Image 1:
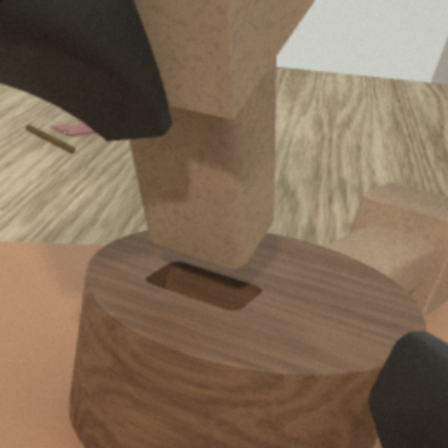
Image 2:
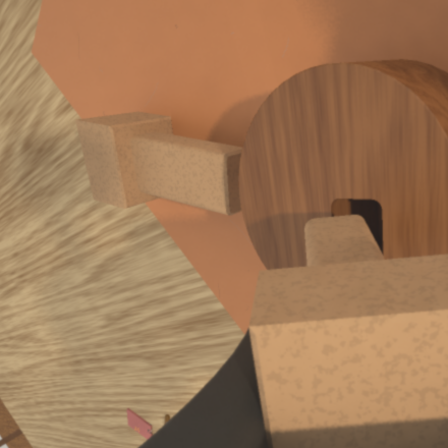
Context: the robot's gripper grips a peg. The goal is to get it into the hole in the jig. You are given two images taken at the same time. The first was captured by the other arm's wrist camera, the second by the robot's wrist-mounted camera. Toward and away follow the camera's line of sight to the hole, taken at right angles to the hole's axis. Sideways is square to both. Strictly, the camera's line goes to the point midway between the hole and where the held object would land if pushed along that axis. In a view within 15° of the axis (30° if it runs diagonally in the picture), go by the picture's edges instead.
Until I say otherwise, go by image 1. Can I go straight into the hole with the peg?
No. Swing the peg's back end 11° right and 32° away from the camera, pivoting on its tip. Move the peg 2 mm right and 1 mm towards the camera. Then guide it straight in.
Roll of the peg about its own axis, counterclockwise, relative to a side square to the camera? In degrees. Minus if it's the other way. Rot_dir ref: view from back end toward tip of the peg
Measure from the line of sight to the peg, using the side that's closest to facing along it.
-33
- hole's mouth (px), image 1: x=203, y=284
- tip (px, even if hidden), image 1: x=210, y=229
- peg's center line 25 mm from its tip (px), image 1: x=203, y=163
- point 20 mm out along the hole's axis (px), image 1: x=219, y=215
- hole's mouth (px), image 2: x=357, y=239
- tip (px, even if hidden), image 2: x=336, y=257
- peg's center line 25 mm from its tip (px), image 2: x=343, y=284
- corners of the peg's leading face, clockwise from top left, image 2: x=307, y=221, x=361, y=216, x=363, y=290, x=313, y=294
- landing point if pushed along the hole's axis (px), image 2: x=357, y=243
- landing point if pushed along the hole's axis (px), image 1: x=198, y=282
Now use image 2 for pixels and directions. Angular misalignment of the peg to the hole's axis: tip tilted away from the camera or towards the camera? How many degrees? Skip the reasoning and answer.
30° away
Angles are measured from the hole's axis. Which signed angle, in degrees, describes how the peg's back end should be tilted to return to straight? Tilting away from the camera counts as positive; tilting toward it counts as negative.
+30°
